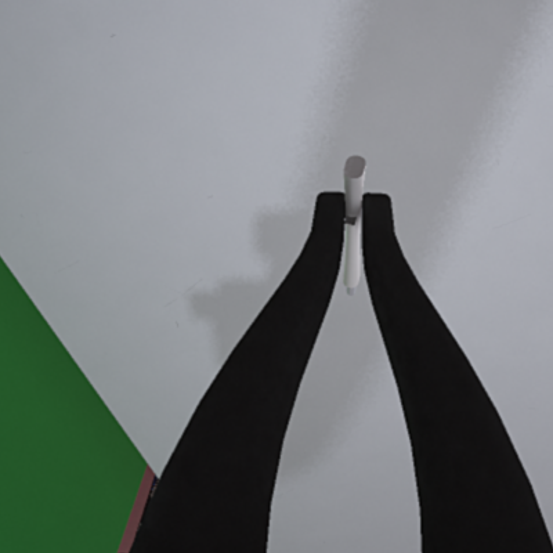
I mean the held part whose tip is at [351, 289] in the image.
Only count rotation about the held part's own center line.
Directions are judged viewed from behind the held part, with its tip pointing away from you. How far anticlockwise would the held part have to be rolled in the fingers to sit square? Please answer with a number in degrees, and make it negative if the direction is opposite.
10.2
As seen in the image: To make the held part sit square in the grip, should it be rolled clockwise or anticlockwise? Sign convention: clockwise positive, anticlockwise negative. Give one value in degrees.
-10.2
